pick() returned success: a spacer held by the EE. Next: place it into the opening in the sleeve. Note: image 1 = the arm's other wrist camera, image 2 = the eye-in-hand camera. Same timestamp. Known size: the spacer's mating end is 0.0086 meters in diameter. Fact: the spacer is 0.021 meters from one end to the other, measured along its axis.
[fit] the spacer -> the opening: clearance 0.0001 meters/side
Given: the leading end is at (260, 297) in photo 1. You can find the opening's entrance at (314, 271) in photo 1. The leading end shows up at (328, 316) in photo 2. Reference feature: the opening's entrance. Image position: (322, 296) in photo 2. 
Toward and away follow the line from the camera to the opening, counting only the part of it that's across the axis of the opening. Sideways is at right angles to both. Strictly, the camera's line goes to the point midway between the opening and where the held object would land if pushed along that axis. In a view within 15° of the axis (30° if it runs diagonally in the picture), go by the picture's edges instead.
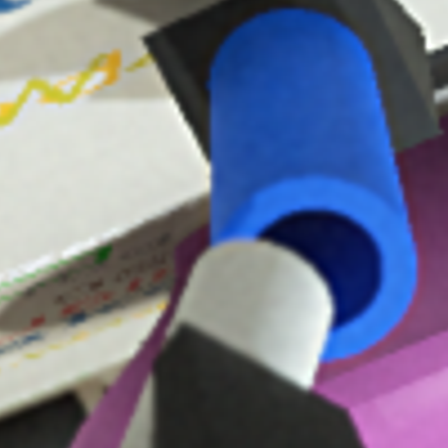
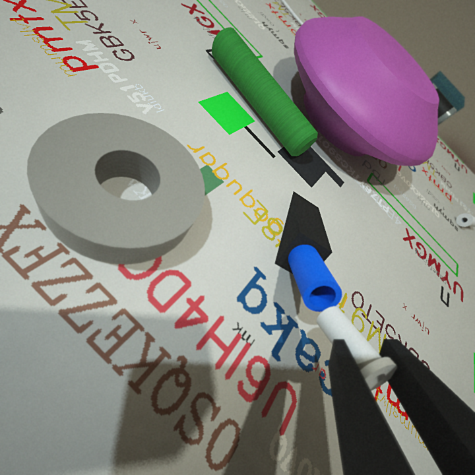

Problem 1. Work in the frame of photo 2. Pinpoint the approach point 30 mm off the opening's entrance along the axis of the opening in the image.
(365, 381)
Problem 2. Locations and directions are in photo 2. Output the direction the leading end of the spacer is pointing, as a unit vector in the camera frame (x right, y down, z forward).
[-0.31, -0.51, 0.80]
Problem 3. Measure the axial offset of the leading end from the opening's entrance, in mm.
5.1 mm
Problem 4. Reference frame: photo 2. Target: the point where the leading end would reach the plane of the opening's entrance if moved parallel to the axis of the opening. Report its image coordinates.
(323, 305)
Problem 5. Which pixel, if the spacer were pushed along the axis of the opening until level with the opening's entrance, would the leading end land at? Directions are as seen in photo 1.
(257, 251)
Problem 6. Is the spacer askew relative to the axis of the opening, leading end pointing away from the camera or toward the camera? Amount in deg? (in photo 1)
toward, 10°
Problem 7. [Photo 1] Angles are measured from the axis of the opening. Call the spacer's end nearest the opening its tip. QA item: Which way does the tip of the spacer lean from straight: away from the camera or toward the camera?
The tip leans 10° toward the camera.
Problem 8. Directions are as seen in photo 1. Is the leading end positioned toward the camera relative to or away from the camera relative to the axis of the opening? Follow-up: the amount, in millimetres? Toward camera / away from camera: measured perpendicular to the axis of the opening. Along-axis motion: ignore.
toward, 1.7 mm
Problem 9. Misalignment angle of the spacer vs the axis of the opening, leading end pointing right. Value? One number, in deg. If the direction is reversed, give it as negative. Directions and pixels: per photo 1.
17
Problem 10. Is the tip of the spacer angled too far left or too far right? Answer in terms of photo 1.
Too far right
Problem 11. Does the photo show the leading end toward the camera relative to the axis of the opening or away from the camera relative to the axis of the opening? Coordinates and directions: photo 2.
away
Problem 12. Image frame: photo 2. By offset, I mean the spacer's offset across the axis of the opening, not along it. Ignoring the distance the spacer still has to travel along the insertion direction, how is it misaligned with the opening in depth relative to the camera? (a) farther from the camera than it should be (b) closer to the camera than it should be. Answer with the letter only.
a
